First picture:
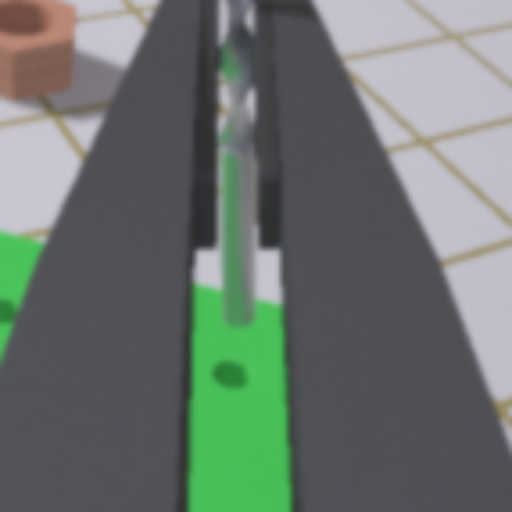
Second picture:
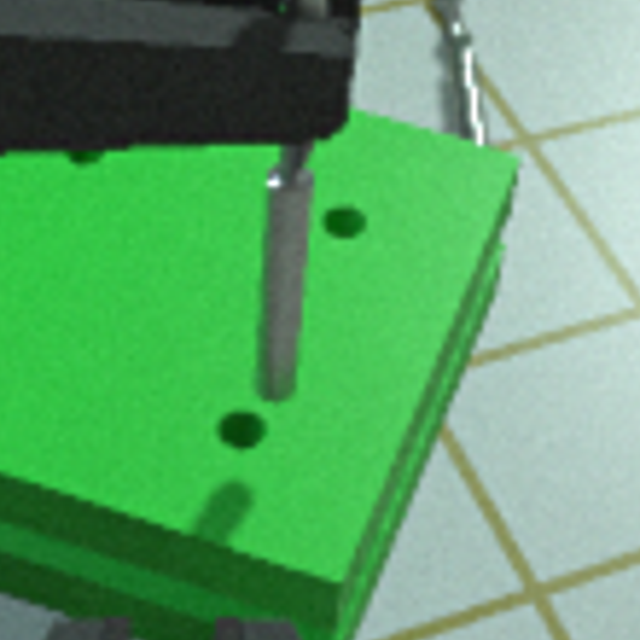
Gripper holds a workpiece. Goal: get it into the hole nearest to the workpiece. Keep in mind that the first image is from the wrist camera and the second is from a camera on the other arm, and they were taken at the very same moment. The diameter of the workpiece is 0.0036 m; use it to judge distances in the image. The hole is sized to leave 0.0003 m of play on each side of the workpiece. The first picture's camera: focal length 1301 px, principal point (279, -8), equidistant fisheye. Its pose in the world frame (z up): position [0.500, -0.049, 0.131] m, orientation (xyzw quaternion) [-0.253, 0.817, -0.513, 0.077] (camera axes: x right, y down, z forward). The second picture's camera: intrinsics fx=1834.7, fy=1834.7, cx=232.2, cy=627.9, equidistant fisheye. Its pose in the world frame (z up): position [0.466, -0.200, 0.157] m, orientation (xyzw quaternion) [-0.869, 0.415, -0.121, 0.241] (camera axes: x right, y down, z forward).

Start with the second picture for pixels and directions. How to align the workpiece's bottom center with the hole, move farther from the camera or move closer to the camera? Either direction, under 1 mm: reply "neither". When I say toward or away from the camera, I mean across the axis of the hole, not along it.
neither

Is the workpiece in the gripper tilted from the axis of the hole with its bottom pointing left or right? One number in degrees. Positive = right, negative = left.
-1

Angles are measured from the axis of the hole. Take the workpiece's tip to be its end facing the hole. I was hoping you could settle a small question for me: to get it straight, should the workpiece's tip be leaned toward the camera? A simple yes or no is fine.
No

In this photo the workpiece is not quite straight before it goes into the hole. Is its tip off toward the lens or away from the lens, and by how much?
Toward the lens, 7°
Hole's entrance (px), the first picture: (232, 374)
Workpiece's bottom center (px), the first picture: (238, 319)
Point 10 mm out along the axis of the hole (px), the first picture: (243, 306)
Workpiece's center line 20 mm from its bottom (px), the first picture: (237, 167)
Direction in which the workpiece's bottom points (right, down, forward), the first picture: [-0.01, 0.89, 0.46]
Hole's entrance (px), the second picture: (241, 429)
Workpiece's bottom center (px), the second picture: (274, 390)
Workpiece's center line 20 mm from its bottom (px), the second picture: (288, 204)
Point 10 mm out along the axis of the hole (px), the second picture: (243, 355)
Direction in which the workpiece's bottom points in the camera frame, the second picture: [-0.04, 0.62, 0.79]
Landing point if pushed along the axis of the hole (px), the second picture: (272, 432)
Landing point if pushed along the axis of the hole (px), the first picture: (232, 357)

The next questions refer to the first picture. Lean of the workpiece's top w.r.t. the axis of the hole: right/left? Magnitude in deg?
7 degrees left

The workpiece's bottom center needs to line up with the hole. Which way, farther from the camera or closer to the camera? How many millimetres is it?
2.7 mm closer
